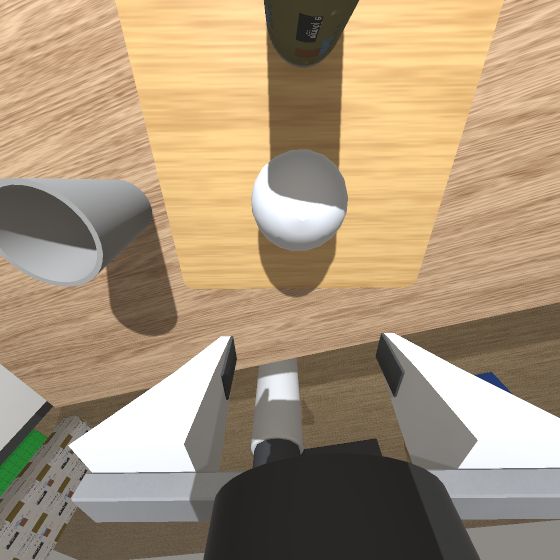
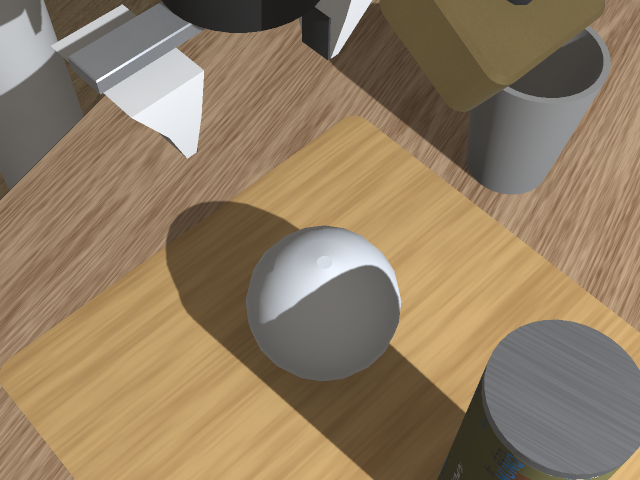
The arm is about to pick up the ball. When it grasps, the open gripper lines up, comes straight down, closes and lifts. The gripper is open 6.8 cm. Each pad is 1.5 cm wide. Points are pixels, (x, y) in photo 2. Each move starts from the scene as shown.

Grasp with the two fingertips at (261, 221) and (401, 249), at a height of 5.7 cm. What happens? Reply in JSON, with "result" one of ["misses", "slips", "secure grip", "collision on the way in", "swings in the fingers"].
{"result": "slips"}

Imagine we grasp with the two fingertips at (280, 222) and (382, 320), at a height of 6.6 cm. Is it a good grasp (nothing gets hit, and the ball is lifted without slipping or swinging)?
No
